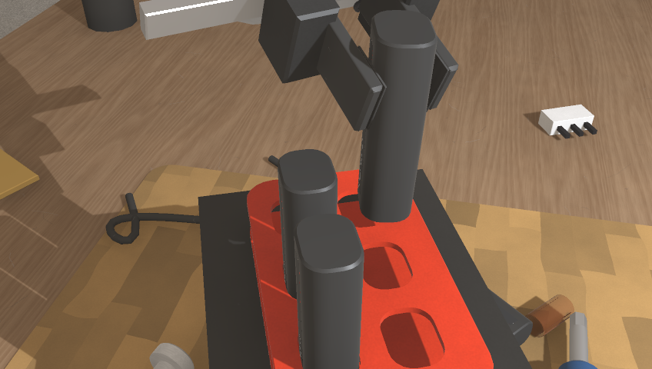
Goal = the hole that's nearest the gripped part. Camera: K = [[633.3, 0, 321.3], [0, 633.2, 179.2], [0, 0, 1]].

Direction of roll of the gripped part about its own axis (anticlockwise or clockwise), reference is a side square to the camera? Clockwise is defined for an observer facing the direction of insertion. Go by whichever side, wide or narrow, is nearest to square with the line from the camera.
anticlockwise

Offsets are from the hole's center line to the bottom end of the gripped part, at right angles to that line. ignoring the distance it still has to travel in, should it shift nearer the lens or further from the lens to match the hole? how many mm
nearer the lens, 5.1 mm

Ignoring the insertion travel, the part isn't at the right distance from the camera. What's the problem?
It's too far from the camera.

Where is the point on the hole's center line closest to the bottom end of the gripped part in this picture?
(387, 210)

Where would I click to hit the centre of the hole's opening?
(383, 264)

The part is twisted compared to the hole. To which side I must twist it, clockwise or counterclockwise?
Counterclockwise

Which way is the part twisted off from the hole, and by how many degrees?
Clockwise, 9°

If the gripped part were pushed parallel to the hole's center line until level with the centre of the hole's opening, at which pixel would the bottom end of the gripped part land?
(379, 254)

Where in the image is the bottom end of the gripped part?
(383, 201)

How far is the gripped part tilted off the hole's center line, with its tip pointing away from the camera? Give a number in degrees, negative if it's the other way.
2

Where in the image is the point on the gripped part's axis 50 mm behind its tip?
(398, 77)

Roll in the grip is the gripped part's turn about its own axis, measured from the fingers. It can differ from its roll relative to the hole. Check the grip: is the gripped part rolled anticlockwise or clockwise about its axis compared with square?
clockwise

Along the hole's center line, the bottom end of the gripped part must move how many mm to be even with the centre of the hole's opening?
26.2 mm

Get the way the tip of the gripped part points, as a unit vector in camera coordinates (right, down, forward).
[-0.03, 0.77, 0.63]

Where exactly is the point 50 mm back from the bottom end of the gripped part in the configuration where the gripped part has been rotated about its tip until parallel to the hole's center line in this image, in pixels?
(392, 74)
